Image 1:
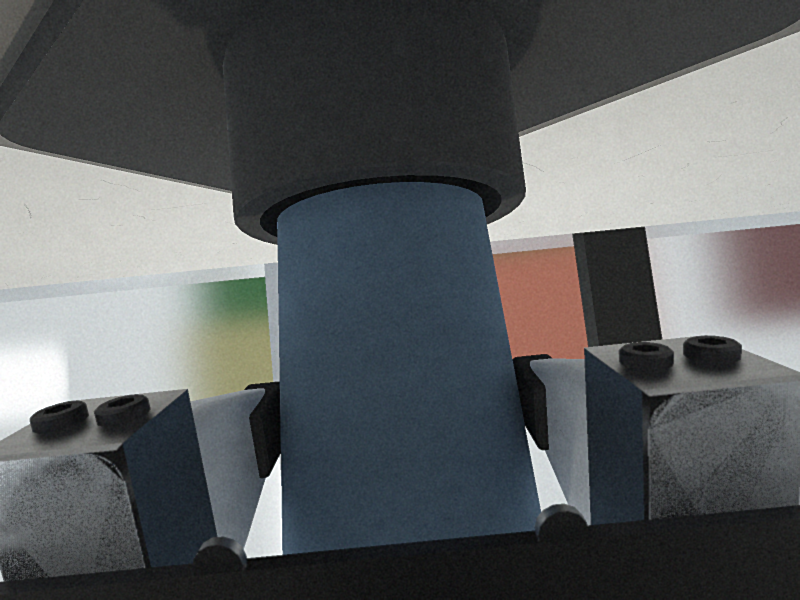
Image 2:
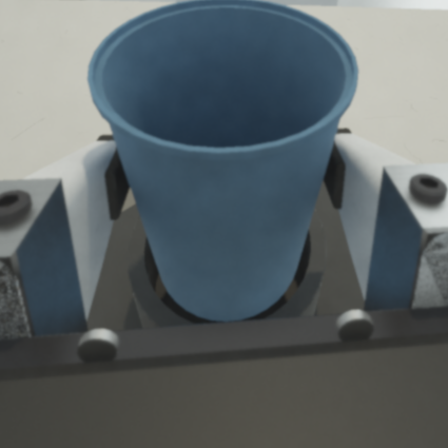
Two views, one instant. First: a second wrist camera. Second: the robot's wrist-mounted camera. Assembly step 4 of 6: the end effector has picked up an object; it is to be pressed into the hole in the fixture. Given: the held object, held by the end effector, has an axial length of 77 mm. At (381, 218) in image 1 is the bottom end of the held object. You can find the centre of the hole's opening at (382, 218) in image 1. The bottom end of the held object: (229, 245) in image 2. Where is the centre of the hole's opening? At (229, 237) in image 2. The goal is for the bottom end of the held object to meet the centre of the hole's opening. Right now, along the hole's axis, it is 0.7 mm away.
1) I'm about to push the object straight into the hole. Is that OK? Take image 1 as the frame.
Yes. It's lined up and straight, so guide it straight in.
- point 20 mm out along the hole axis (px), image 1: (390, 301)
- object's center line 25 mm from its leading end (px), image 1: (392, 325)
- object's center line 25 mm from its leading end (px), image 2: (228, 198)
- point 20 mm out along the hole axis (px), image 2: (228, 201)
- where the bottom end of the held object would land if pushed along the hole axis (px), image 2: (229, 246)
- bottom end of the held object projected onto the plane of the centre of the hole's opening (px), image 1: (380, 215)

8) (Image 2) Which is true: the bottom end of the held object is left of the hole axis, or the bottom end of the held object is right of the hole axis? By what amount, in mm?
0.1 mm right
